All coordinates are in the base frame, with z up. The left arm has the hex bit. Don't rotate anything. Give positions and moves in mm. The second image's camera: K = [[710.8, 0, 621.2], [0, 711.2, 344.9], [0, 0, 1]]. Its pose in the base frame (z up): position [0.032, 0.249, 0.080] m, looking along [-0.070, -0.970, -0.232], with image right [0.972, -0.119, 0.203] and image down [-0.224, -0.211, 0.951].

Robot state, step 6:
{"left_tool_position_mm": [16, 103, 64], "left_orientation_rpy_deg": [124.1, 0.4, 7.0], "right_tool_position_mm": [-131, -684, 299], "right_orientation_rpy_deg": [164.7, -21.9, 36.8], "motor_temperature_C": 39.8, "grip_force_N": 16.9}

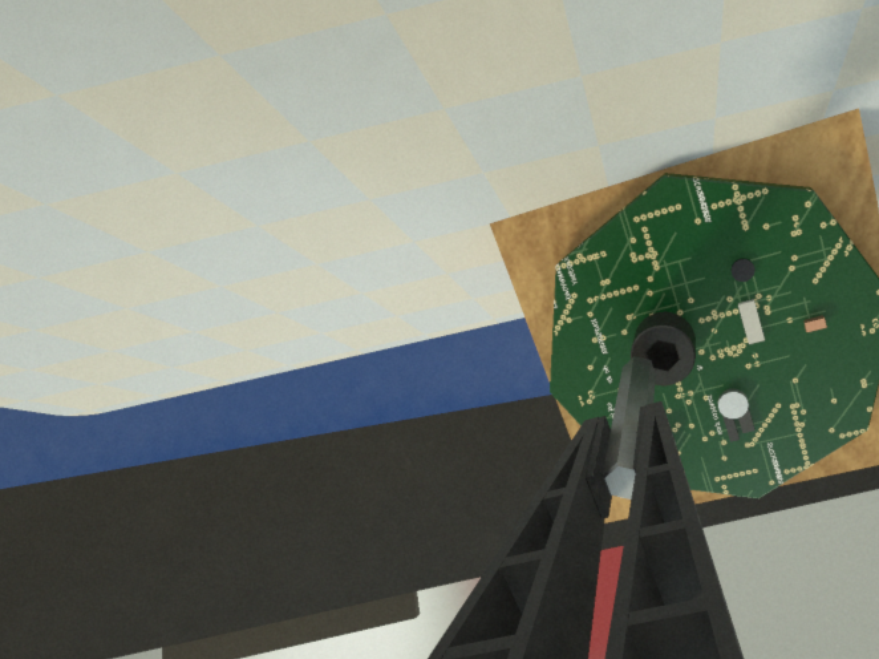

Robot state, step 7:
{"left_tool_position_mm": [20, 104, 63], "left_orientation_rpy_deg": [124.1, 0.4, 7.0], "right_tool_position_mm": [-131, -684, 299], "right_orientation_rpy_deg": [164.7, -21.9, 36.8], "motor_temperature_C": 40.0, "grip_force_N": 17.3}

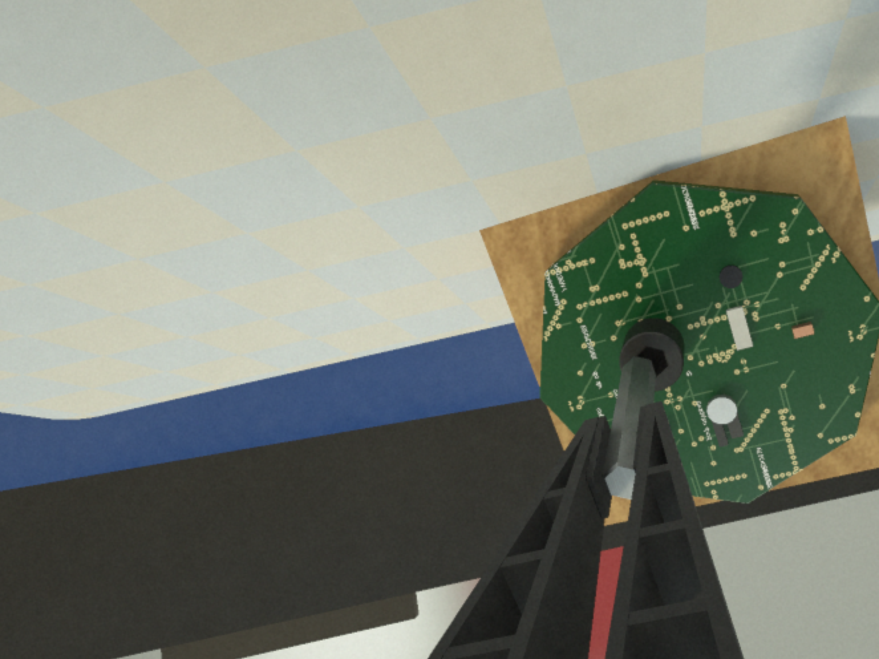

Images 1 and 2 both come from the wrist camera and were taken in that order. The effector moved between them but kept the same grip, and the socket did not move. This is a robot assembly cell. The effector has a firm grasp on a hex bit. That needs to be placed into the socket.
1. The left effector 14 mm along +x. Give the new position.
[34, 104, 63]
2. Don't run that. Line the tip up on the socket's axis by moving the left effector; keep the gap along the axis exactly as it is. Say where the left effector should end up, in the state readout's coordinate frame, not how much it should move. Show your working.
Now at [20, 104, 63]
Move by [3, 0, 0]
x: 20 + 3 = 23
y: 104 + 0 = 104
z: 63 + 0 = 63
So: [23, 104, 63]
